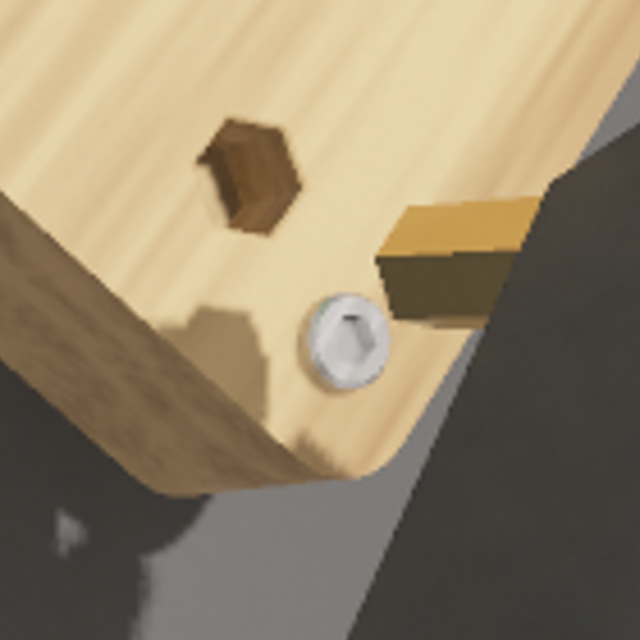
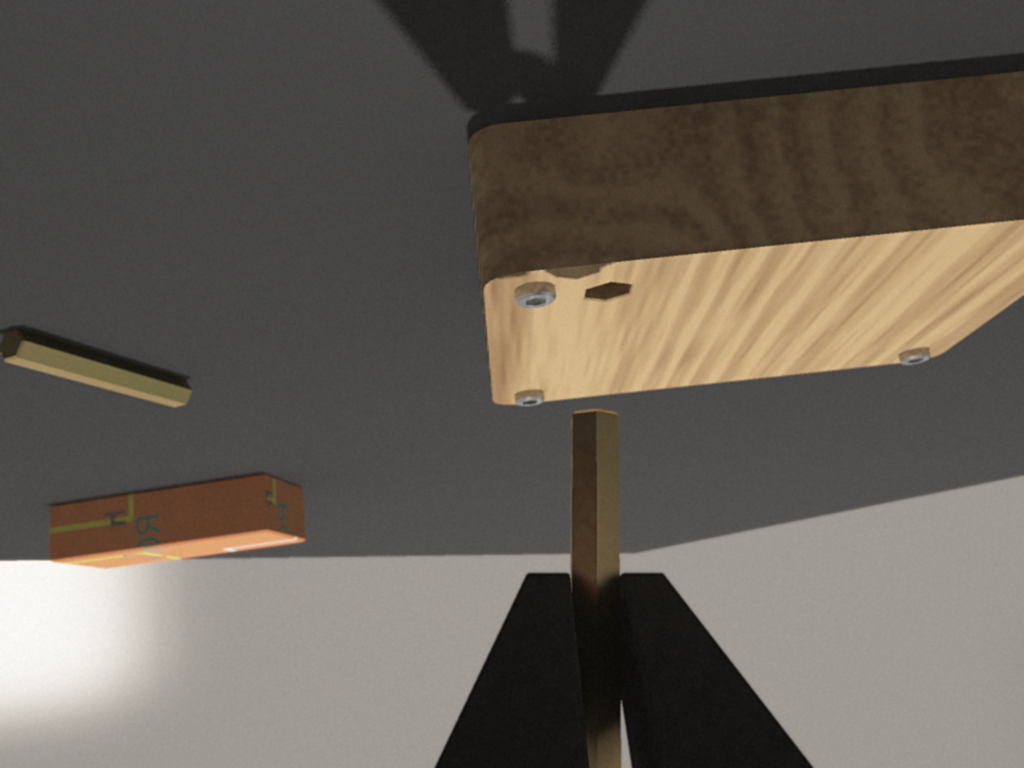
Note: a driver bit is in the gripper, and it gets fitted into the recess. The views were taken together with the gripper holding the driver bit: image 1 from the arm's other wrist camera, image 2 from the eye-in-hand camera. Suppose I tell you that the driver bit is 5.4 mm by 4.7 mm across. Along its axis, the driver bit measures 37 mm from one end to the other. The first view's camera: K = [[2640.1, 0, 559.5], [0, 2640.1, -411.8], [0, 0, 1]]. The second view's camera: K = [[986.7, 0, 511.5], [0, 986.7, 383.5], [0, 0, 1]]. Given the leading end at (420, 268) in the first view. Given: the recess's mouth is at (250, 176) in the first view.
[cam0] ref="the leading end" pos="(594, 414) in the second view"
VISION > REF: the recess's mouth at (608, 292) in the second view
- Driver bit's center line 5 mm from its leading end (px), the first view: (493, 264)
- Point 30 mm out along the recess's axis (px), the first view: (611, 67)
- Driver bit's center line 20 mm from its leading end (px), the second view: (594, 613)
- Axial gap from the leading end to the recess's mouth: 15 mm
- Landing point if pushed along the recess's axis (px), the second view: (576, 281)
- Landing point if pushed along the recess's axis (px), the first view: (257, 304)
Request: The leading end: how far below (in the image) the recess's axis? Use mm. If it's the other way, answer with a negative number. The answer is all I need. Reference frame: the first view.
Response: +6
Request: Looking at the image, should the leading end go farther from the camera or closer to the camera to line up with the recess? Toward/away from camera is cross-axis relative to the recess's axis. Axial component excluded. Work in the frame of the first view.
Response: Farther
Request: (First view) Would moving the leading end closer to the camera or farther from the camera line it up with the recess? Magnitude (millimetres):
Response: 1 mm farther
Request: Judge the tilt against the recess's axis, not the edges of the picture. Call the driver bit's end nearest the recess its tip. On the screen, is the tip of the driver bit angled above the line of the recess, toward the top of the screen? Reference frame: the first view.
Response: Yes
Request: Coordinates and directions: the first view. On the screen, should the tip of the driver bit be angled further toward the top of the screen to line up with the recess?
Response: No
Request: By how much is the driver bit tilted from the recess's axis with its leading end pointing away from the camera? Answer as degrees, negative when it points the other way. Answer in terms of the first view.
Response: -5
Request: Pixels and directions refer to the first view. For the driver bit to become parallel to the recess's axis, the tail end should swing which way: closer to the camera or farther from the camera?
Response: Closer
